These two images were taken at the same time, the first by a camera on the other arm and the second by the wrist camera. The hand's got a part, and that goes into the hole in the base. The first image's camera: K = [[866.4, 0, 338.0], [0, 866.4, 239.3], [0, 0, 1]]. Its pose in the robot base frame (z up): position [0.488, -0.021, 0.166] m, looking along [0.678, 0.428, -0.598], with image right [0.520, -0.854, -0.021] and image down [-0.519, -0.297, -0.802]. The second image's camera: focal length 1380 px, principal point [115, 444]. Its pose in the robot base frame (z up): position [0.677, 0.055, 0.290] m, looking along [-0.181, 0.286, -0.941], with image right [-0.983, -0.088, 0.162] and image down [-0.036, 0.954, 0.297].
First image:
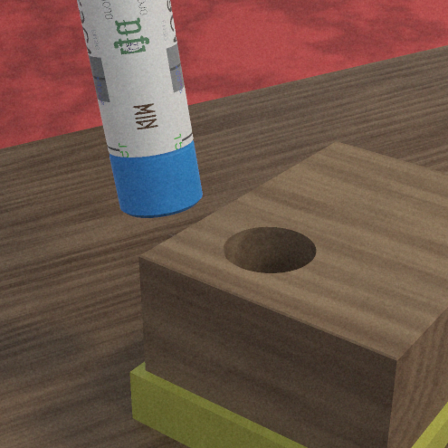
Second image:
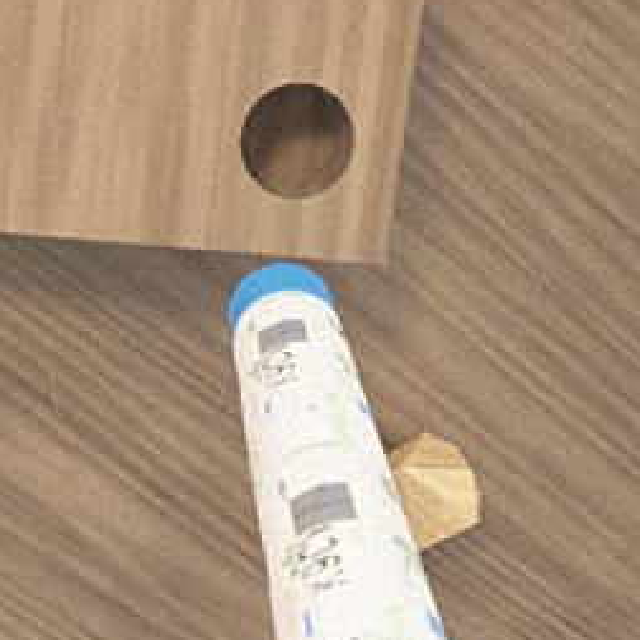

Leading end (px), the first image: [162, 204]
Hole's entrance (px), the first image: [269, 249]
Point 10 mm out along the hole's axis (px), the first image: [270, 207]
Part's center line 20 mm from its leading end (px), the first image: [146, 118]
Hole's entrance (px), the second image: [297, 141]
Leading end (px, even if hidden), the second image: [280, 311]
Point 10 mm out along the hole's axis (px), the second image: [305, 146]
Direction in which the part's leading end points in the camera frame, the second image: [0.02, -0.46, 0.89]
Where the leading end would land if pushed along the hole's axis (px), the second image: [279, 309]
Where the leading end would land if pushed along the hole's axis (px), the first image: [162, 210]
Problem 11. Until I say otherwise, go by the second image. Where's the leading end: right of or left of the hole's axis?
Left
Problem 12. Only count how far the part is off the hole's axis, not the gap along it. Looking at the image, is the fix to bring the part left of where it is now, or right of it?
The fix is to bring it right.
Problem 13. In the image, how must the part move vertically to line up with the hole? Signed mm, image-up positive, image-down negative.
+29 mm
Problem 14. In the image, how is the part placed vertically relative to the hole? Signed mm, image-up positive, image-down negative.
-29 mm
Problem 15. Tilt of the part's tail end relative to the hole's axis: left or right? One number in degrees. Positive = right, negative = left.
-1
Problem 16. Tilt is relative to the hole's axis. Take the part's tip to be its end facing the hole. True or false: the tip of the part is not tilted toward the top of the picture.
False
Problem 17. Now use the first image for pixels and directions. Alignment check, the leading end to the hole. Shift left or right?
Right
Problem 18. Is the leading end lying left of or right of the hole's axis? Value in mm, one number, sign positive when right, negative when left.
-23
